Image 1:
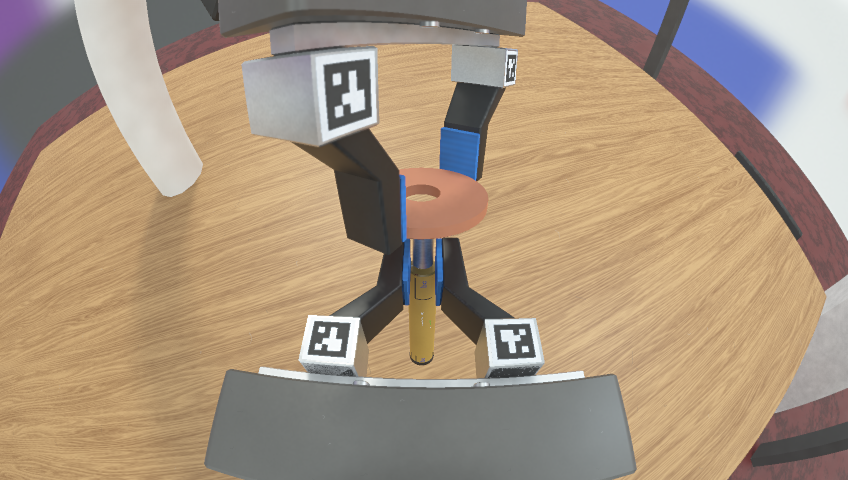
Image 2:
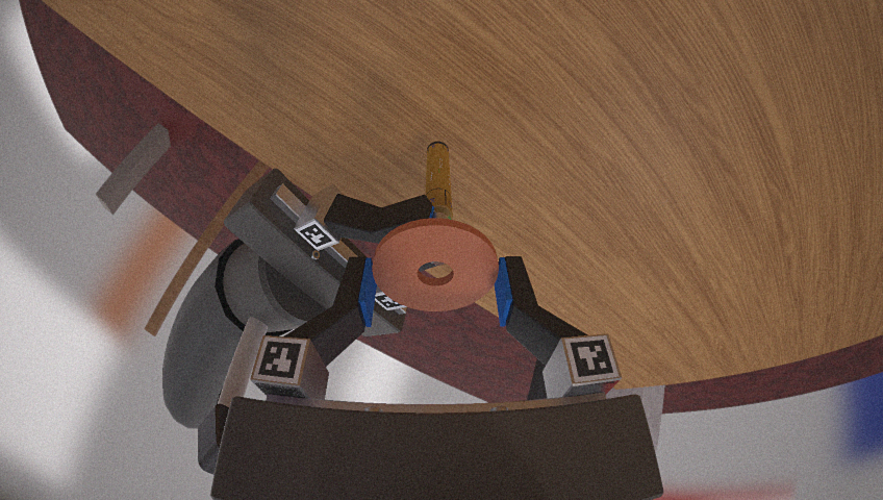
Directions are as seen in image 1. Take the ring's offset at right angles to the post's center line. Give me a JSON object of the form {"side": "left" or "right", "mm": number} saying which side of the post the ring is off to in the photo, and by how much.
{"side": "left", "mm": 1}
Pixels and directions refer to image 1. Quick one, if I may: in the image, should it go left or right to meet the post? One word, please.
right
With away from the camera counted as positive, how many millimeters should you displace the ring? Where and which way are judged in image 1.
1 mm
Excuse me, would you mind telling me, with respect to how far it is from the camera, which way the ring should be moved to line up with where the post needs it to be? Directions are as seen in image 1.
Farther from the camera
